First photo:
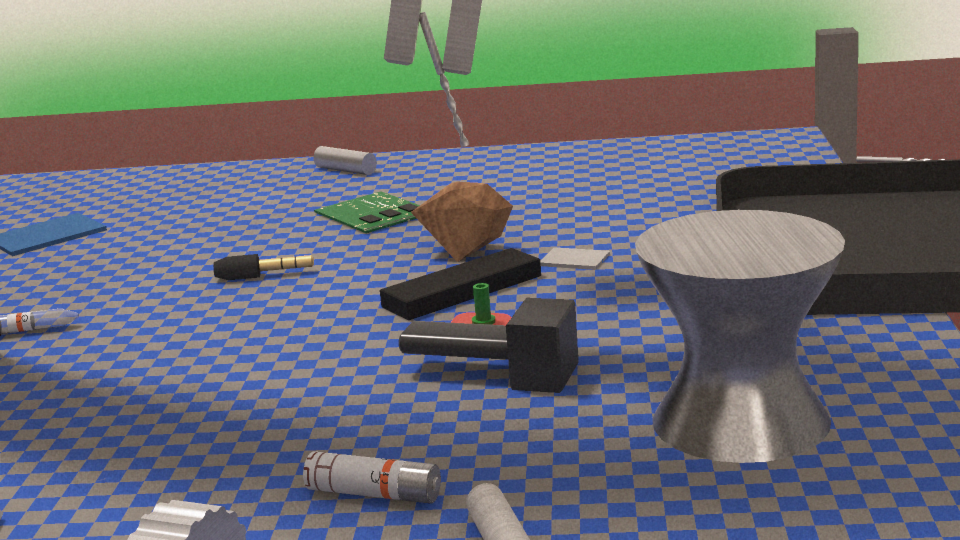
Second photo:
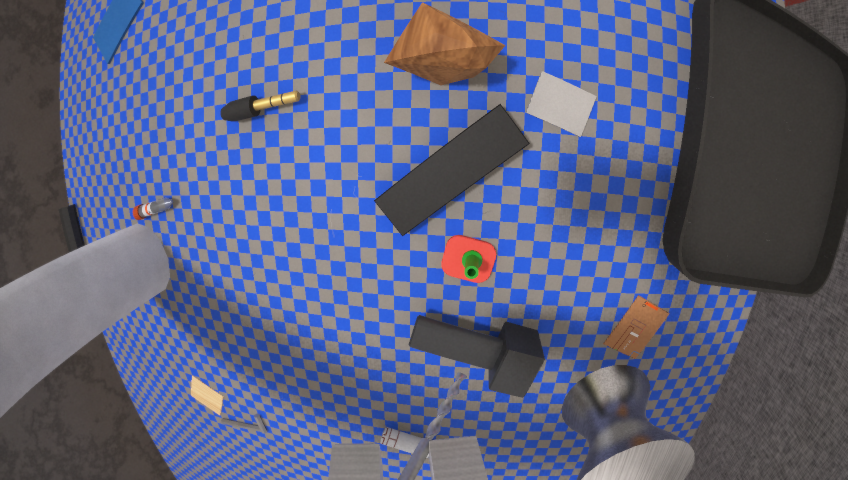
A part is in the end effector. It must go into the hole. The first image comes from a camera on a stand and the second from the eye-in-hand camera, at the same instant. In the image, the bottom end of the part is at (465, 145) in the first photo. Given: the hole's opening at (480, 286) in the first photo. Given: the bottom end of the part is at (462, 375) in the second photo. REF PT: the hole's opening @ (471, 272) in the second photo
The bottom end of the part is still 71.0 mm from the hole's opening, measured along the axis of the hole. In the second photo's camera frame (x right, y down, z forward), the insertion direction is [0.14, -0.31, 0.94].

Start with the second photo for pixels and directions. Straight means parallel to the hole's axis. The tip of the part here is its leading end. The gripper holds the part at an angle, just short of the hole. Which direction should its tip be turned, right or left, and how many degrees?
Left, 13 degrees
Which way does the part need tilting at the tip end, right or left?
Left
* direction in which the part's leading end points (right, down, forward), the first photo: [0.31, 0.90, 0.30]
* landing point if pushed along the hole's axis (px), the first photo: (477, 293)
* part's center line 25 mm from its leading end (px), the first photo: (447, 93)
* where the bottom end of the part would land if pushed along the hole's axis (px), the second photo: (468, 289)
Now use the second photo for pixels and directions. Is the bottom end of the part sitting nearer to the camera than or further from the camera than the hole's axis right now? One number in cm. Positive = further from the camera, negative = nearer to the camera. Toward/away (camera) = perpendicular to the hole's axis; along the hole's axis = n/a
0.96
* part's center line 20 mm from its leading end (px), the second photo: (443, 411)
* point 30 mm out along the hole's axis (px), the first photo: (475, 225)
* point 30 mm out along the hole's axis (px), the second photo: (470, 299)
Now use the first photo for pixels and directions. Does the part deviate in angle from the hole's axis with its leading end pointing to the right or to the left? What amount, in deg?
13° right
